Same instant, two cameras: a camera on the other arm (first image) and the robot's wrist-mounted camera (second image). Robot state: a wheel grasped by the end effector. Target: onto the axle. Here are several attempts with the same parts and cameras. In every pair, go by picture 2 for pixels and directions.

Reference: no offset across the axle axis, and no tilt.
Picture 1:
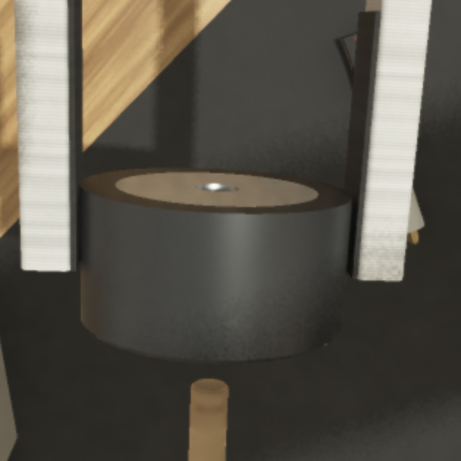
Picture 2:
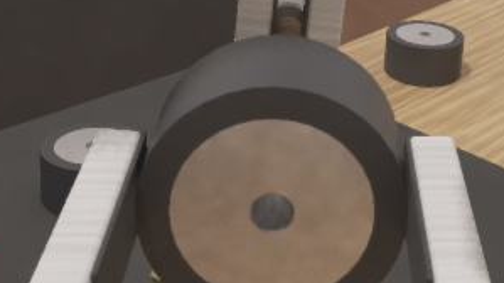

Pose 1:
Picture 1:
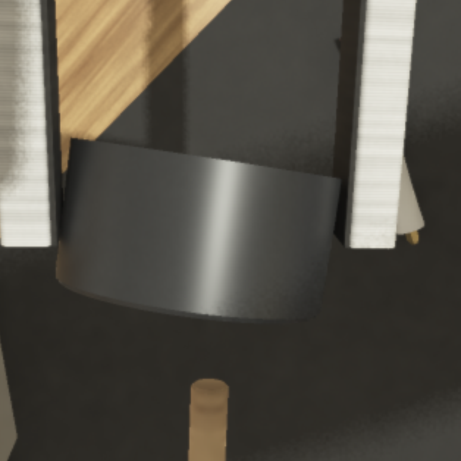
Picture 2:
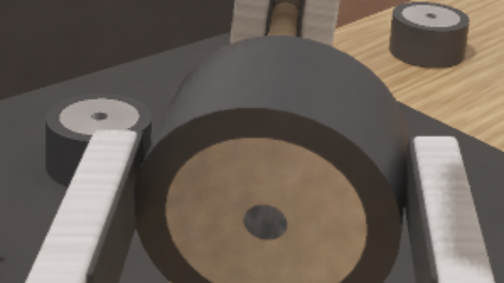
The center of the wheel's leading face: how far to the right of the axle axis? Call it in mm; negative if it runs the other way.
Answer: +4

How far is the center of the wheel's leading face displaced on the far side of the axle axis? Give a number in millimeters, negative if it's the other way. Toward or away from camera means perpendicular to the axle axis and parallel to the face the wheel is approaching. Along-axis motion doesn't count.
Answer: -2

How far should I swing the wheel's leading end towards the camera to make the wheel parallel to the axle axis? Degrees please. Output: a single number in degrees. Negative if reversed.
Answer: -8
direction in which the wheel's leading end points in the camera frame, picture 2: [0.11, -0.39, 0.91]

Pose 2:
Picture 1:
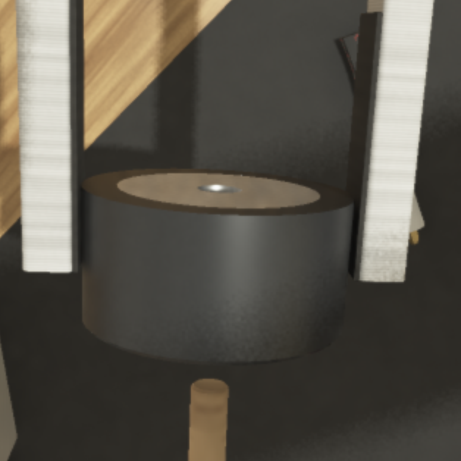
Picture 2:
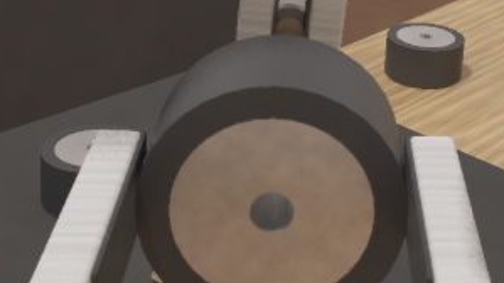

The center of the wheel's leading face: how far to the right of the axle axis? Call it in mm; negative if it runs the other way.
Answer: 0

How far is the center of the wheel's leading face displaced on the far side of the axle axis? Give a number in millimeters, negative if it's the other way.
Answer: 0

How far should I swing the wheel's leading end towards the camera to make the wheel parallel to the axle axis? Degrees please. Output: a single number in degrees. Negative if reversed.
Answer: 0
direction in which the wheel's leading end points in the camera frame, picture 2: [-0.02, -0.25, 0.97]
